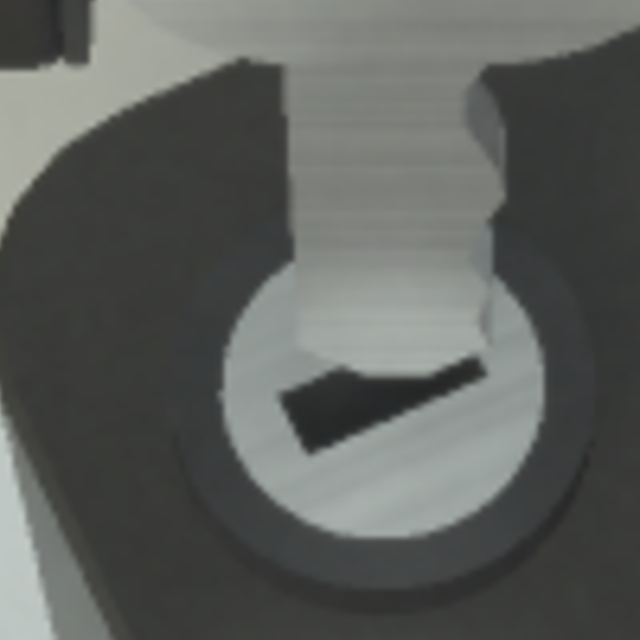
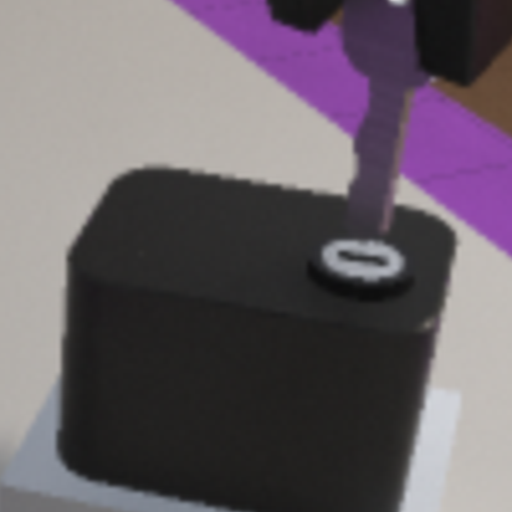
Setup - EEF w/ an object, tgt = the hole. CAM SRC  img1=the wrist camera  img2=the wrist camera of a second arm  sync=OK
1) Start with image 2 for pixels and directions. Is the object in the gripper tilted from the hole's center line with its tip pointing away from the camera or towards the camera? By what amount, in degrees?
0.0°
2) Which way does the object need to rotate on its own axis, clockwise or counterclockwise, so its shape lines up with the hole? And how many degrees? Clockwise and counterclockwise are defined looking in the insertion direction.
25.2° counterclockwise
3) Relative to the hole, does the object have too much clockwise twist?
Yes.
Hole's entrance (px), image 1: [382, 386]
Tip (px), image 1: [397, 346]
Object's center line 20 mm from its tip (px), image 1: [398, 144]
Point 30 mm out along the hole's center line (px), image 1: [386, 76]
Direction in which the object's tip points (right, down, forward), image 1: [0.04, 0.19, 0.98]
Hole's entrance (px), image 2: [362, 258]
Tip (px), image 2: [361, 239]
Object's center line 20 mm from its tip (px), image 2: [379, 136]
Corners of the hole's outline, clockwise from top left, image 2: [339, 250], [388, 258], [386, 267], [336, 258]
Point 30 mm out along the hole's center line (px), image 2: [388, 103]
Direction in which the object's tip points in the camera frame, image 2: [-0.03, 0.81, 0.58]
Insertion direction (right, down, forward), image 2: [-0.02, 0.81, 0.58]
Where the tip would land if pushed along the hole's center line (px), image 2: [358, 258]
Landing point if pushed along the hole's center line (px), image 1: [396, 379]
